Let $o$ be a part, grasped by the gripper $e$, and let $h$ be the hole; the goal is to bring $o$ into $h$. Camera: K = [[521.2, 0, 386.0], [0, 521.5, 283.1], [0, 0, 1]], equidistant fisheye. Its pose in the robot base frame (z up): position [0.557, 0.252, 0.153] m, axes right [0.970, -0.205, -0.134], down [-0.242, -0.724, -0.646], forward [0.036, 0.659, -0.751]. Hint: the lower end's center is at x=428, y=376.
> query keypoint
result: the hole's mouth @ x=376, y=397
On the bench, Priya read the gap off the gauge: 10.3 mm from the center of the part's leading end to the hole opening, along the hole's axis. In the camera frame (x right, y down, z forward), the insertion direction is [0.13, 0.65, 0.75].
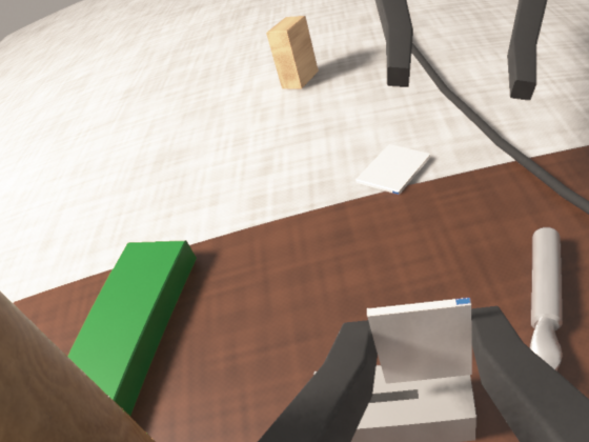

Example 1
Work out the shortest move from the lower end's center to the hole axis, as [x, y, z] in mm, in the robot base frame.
[-15.9, 3.3, 0.0]

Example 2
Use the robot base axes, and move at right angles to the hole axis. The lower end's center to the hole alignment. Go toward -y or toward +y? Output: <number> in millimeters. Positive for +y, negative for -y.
3

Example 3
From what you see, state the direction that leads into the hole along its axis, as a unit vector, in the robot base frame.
[0.00, 0.00, -1.00]

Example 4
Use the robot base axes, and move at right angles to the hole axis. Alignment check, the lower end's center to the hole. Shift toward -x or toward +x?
-x

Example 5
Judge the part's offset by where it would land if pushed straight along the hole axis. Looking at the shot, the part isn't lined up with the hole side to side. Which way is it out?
Right

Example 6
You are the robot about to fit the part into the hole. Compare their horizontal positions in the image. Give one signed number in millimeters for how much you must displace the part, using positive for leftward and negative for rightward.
+16 mm

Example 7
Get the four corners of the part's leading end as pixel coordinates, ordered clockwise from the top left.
x=385, y=377, x=470, y=368, x=471, y=375, x=385, y=384

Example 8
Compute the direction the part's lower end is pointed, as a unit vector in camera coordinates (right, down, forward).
[0.13, 0.65, 0.75]

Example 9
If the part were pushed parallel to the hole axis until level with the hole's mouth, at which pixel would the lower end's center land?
x=430, y=393

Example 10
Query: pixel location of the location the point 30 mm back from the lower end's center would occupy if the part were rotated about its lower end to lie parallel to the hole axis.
x=419, y=311
